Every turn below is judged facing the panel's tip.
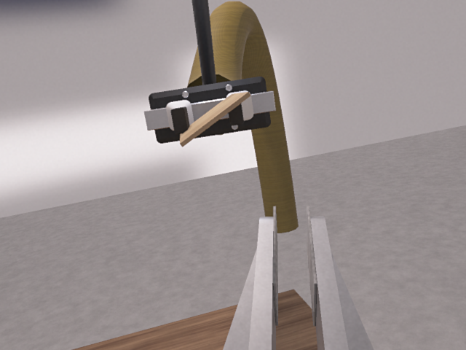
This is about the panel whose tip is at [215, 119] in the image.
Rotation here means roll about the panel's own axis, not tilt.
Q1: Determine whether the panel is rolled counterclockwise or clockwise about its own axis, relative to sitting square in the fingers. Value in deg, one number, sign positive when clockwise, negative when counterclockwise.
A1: -27.6
